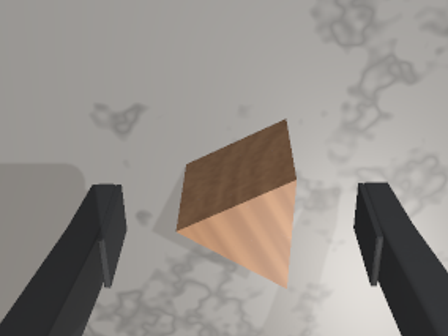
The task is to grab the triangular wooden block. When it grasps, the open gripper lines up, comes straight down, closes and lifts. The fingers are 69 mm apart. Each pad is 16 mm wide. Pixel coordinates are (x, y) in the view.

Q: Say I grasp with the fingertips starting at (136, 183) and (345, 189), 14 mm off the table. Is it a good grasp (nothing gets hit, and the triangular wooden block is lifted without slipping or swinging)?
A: Yes.
